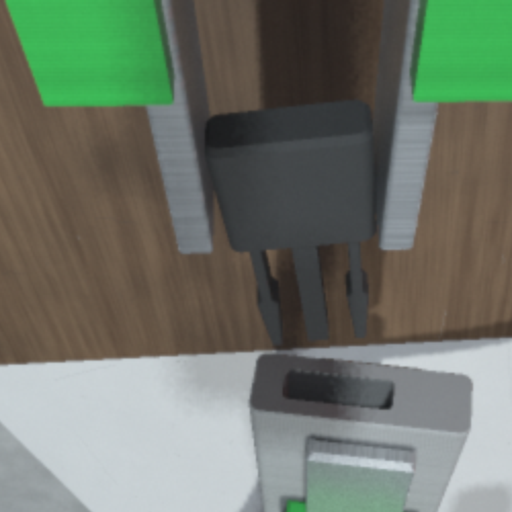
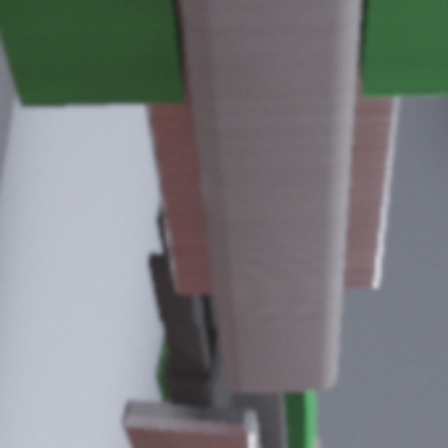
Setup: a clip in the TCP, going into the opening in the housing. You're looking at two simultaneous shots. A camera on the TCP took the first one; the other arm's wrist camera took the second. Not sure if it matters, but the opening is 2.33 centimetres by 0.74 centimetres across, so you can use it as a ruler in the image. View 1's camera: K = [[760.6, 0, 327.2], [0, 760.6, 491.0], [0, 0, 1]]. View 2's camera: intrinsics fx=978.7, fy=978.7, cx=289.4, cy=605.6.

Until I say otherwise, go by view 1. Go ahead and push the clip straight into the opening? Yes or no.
No. Swing the clip's back end 6° to the right, pivoting on its tip. Roll it 9° clockwise, as seen from its back end. Shift the clip 4.9 mm to the right and 14.2 mm toward the viewer. Then push it straight in.

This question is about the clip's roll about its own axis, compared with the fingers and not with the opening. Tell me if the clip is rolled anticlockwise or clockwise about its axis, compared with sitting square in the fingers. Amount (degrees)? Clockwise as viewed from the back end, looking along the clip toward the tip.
0°
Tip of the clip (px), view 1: (318, 329)
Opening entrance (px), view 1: (338, 389)
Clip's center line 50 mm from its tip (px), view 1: (288, 134)
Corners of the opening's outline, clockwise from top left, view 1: (286, 368), (395, 380), (392, 410), (281, 398)
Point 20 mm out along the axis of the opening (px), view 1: (342, 331)
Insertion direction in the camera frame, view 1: [-0.03, 0.41, 0.91]
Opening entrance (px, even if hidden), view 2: (273, 229)
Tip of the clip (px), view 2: (179, 208)
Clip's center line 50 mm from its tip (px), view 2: (208, 378)
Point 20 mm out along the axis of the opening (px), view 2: (276, 320)
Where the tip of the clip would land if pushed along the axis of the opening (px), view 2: (178, 201)
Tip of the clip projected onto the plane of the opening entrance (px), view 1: (318, 332)

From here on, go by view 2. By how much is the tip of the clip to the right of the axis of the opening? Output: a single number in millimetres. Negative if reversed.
-13.4

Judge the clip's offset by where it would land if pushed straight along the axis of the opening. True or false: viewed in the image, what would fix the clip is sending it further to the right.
True
